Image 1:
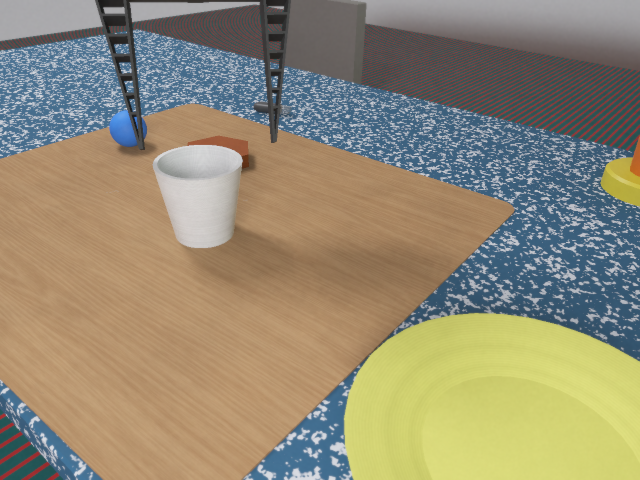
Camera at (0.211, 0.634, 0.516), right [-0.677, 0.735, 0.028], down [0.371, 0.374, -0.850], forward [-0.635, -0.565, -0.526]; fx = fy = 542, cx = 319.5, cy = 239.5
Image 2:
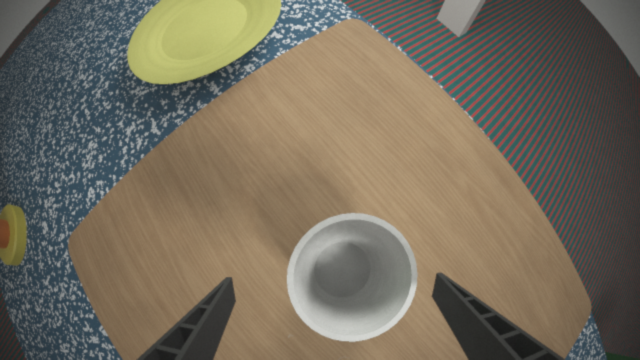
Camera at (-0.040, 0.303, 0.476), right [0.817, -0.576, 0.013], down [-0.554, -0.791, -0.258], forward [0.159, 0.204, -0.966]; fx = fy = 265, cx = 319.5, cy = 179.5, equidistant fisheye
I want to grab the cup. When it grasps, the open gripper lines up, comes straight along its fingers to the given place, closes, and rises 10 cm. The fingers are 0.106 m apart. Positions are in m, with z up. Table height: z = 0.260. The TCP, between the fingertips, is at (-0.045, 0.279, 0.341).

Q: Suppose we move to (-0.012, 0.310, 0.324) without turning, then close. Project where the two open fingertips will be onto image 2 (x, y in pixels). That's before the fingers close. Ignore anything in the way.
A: (258, 210) and (432, 207)

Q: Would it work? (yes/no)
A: no
